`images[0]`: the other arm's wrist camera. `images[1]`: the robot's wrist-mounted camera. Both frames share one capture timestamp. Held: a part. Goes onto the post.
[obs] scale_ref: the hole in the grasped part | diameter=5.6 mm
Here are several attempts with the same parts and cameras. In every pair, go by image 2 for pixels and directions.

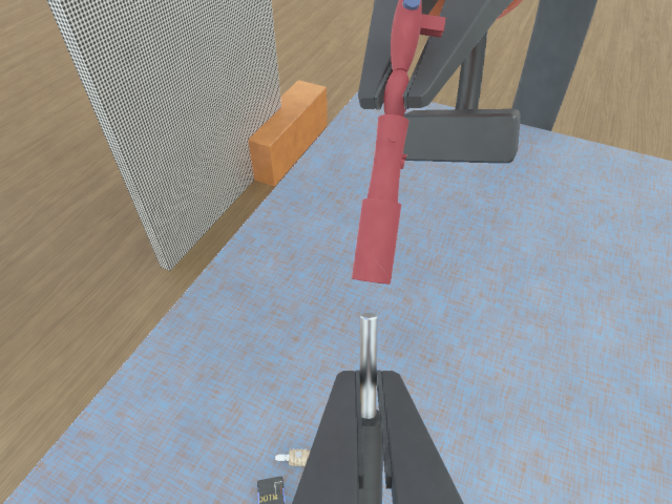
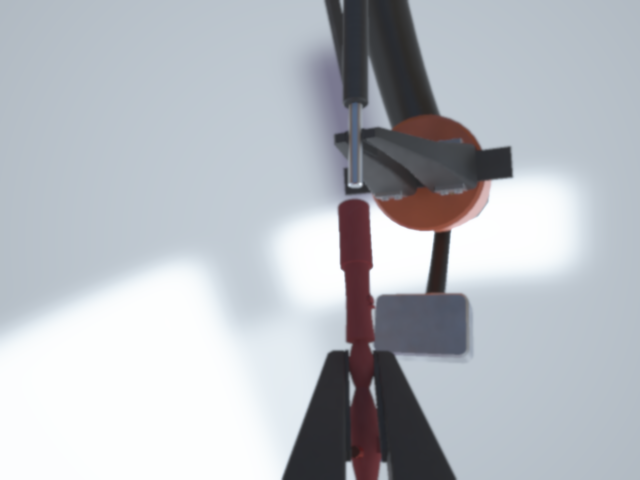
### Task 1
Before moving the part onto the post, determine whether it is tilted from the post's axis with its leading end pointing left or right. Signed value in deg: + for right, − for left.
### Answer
-2
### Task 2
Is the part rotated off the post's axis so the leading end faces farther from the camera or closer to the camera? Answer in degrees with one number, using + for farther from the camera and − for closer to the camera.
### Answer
17
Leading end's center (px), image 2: (353, 206)

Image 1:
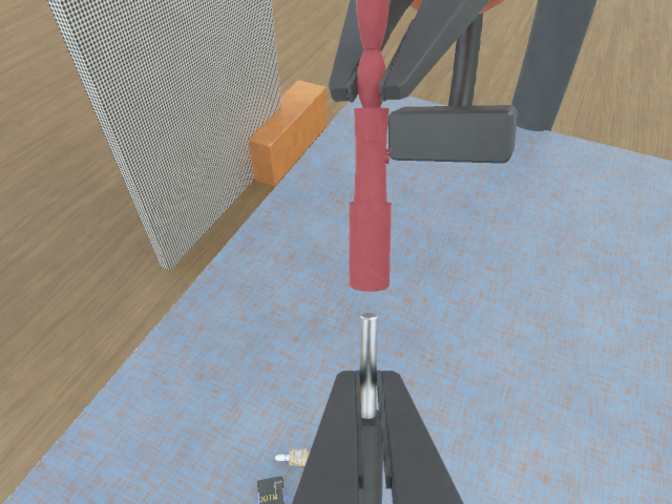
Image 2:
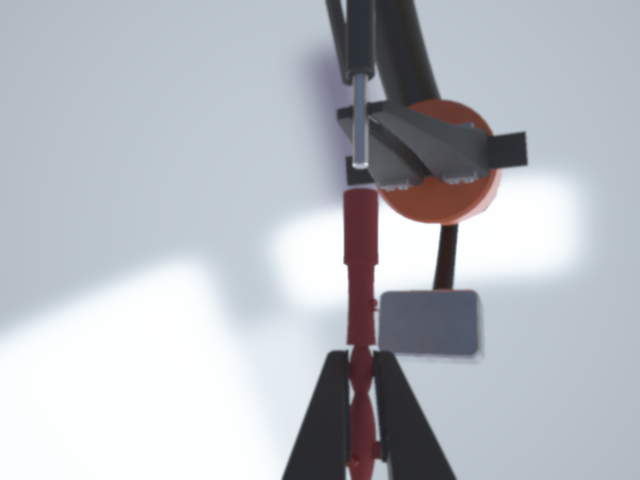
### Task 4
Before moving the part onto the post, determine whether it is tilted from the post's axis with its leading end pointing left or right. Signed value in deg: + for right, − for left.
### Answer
0
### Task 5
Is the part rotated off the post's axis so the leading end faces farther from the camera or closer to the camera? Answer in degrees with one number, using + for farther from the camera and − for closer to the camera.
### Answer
0
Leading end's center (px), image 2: (360, 192)

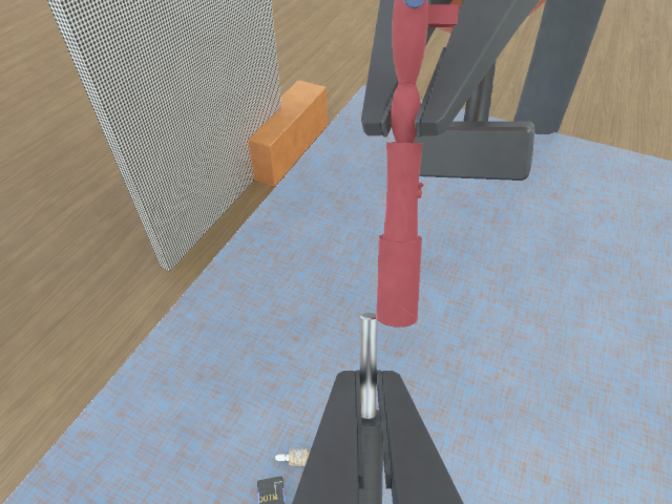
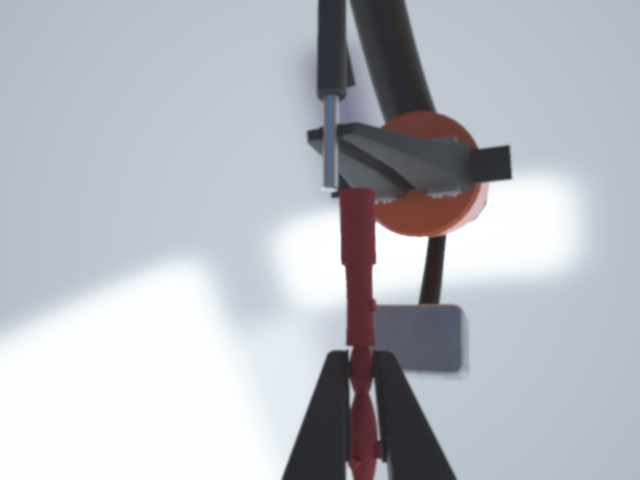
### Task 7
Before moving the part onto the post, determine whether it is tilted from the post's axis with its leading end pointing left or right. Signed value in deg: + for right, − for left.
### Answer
-1
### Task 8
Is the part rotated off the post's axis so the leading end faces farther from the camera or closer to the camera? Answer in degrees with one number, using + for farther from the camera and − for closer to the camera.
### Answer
-1
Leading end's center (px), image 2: (356, 191)

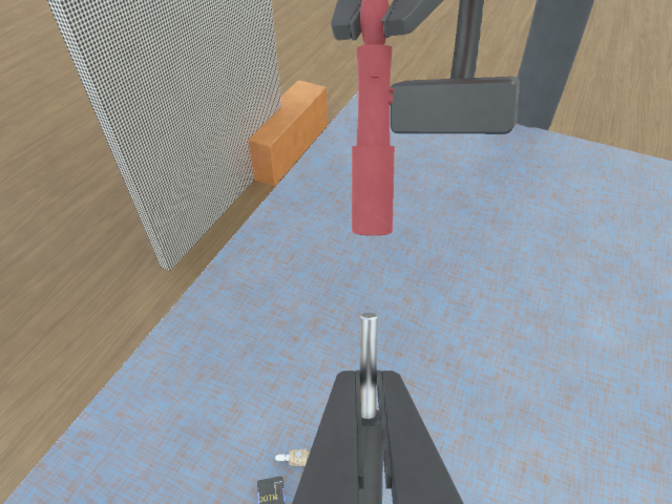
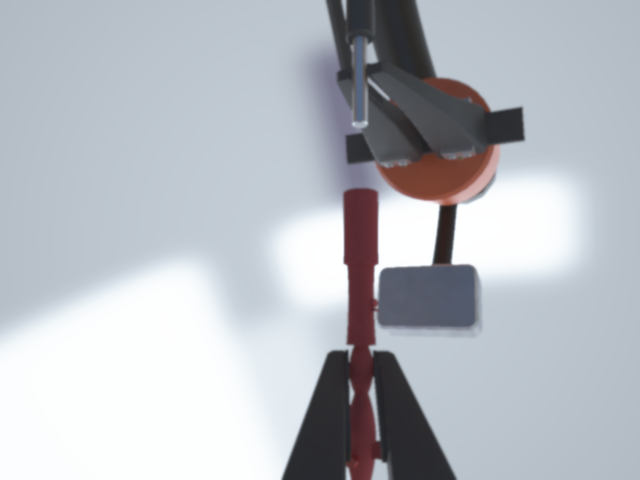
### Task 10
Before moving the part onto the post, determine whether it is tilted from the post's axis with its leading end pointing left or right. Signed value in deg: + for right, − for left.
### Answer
0
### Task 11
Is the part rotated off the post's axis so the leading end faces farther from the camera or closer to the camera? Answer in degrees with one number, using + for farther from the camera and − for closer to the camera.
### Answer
0
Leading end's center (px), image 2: (360, 192)

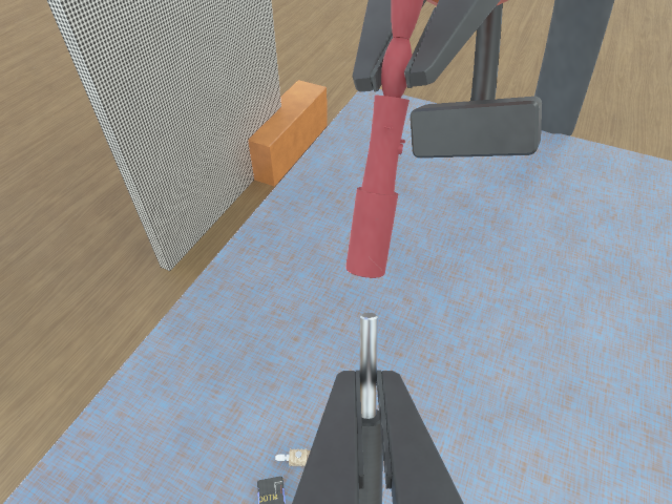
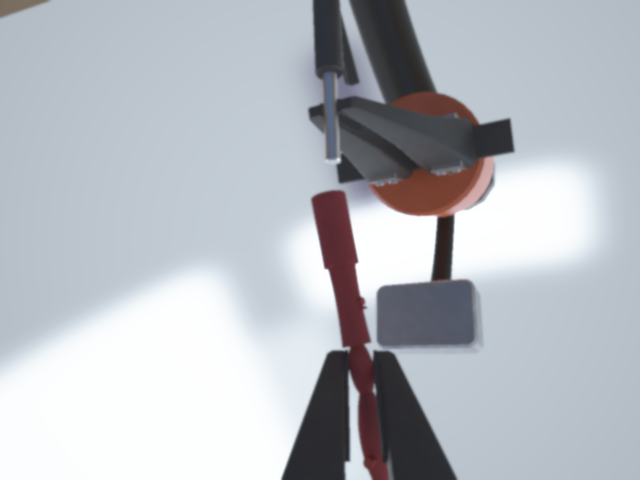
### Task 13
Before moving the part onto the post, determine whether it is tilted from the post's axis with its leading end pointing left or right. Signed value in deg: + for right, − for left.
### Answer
-8
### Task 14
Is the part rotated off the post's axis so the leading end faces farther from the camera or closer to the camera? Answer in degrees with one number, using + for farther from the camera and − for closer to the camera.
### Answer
0
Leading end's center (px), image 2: (328, 195)
